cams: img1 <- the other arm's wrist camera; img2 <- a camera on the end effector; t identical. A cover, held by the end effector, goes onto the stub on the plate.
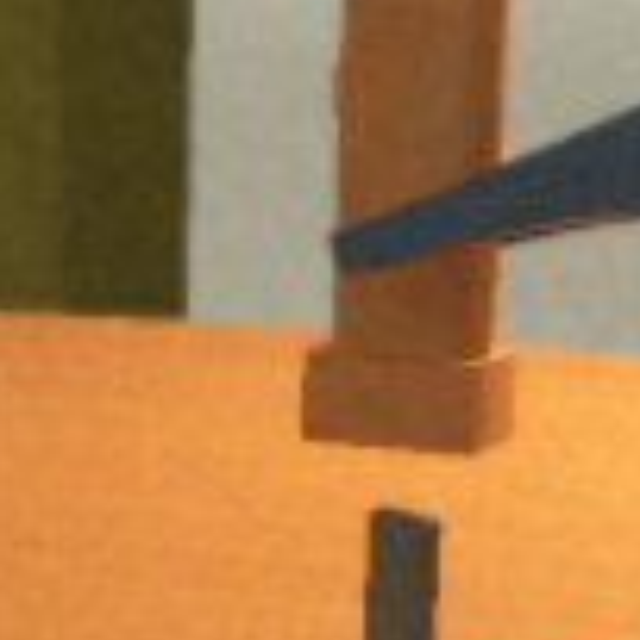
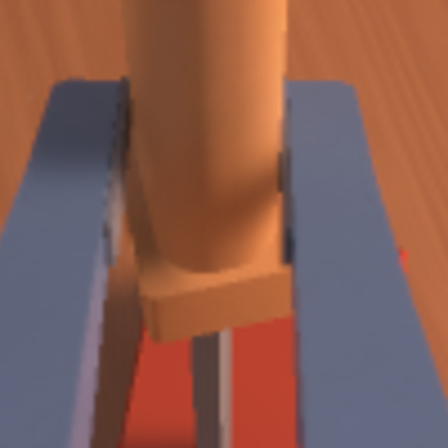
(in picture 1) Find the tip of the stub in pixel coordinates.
[404, 510]
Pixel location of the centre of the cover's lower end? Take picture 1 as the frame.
[408, 438]
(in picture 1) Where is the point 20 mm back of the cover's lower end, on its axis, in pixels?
[415, 259]
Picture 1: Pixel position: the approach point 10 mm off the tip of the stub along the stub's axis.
[408, 422]
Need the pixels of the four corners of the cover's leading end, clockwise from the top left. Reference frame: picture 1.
[297, 440], [347, 418], [515, 436], [473, 459]
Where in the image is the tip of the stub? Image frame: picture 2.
[208, 275]
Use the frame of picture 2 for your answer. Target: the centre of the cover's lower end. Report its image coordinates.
[206, 238]
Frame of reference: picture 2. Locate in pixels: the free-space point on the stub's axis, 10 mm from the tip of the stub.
[207, 229]
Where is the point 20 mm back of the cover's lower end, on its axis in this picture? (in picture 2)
[203, 130]
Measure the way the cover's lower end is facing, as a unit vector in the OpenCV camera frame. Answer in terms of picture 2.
[-0.02, 0.56, 0.83]
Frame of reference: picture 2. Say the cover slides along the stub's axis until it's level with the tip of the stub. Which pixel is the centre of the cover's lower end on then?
[208, 276]
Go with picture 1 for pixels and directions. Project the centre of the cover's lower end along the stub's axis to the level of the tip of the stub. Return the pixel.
[405, 510]
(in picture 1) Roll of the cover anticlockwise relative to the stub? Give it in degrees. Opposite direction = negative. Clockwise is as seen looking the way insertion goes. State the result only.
21
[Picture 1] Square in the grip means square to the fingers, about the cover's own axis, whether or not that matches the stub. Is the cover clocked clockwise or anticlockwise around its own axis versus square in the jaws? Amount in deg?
13° anticlockwise
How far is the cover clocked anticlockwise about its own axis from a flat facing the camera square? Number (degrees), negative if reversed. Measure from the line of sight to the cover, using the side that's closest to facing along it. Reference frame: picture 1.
-19
